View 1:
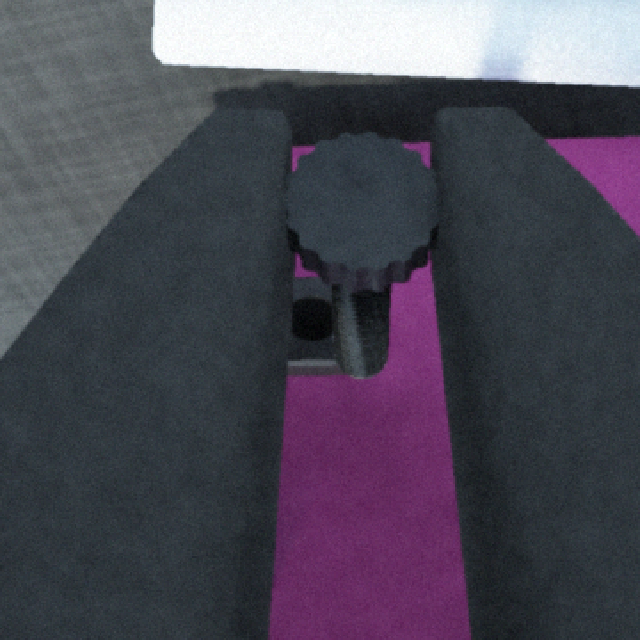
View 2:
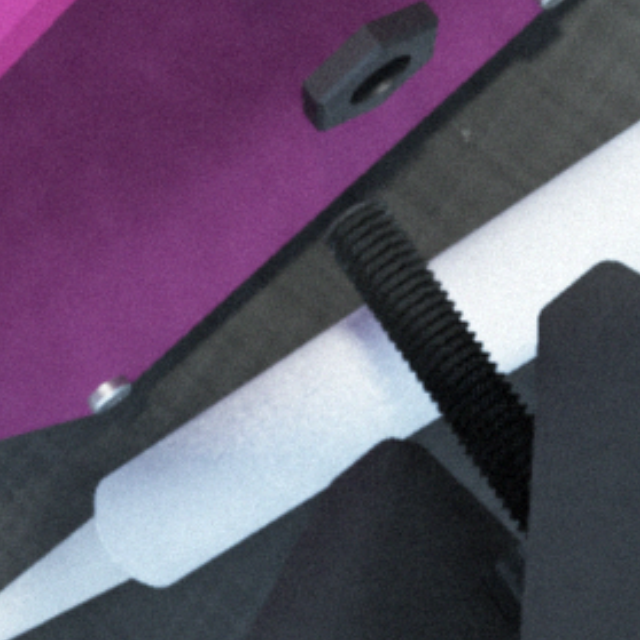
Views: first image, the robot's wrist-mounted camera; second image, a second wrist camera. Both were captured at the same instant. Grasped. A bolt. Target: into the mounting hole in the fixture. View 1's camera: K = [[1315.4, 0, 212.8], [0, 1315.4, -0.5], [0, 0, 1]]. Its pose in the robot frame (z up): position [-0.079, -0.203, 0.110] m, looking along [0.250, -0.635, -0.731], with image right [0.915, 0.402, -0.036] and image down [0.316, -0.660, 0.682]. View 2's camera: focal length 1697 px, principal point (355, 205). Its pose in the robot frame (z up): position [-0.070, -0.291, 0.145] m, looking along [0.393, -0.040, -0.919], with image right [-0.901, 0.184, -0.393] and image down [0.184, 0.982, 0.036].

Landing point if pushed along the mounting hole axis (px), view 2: (276, 120)

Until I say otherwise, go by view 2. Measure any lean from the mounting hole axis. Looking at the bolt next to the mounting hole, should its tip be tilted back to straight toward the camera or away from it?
Its tip should be tilted back toward the camera.

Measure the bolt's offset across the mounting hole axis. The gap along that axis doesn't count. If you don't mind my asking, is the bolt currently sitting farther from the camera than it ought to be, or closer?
closer
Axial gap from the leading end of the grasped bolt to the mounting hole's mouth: 9 mm
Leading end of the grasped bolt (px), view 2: (353, 220)
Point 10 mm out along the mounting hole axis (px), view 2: (467, 189)
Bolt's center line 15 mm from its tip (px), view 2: (482, 408)
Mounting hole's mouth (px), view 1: (312, 317)
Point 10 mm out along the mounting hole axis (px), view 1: (308, 258)
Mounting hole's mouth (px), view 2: (380, 79)
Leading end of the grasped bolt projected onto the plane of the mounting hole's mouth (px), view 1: (362, 403)
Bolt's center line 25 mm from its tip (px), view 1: (362, 213)

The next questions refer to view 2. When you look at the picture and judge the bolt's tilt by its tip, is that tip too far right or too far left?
The tip is too far right.
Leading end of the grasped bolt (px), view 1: (361, 354)
